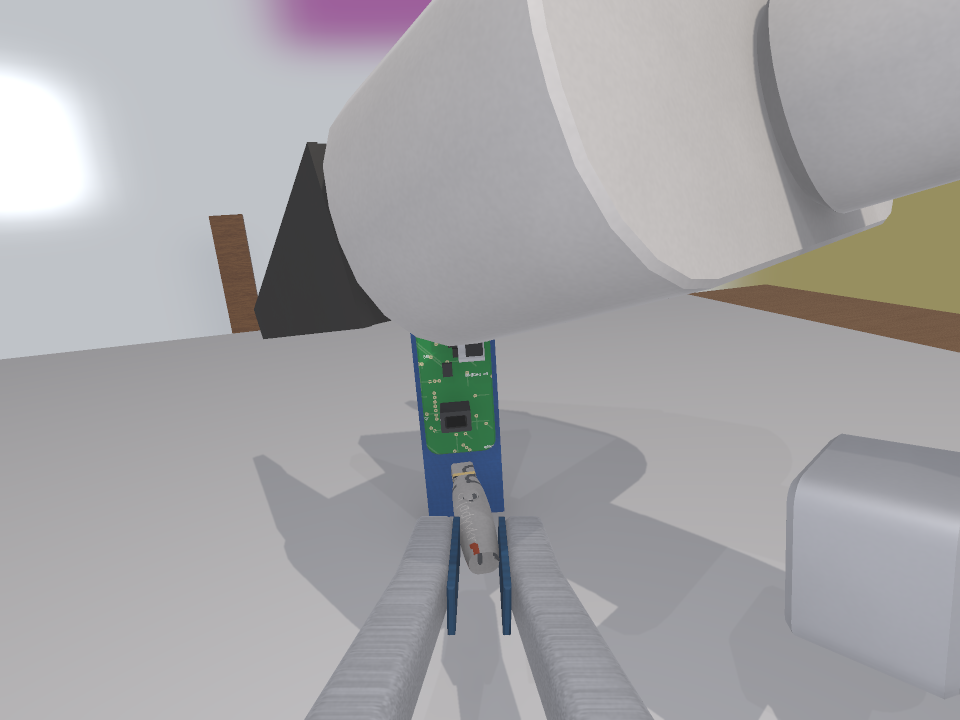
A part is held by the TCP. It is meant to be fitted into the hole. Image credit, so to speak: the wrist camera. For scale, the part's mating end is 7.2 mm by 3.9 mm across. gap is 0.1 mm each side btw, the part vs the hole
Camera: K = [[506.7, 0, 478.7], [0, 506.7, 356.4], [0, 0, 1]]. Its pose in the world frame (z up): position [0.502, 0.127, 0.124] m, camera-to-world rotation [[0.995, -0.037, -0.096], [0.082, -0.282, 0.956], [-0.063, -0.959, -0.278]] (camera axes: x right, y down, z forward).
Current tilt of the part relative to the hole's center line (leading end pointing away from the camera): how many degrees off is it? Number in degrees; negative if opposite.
-5.5
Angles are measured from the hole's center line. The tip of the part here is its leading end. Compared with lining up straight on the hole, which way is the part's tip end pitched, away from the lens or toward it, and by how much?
Toward the lens, 5.5°
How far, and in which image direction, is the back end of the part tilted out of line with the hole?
5.1° to the right
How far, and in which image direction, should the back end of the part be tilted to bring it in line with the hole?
5.1° to the left
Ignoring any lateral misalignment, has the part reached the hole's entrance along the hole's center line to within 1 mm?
No
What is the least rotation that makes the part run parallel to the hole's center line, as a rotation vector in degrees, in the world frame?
[-5, -1, -5]
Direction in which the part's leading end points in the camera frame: [-0.16, -0.36, 0.92]
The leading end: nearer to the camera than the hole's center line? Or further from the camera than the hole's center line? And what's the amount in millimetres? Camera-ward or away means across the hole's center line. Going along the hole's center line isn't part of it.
5.4 mm further
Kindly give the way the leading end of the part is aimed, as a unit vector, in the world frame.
[-0.24, 0.97, 0.10]
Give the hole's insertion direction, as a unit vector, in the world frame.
[-0.15, 0.99, 0.00]
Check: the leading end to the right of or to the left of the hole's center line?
Right
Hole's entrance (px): [455, 421]
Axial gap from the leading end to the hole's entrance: 24.6 mm
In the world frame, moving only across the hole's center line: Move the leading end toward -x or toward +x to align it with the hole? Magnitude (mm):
0.8 mm -x
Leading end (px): [461, 467]
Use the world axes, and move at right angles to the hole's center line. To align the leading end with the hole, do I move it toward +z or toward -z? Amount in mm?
5.4 mm +z
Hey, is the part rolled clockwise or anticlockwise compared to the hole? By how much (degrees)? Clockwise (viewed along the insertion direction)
0.5° clockwise
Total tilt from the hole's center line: 7.5°
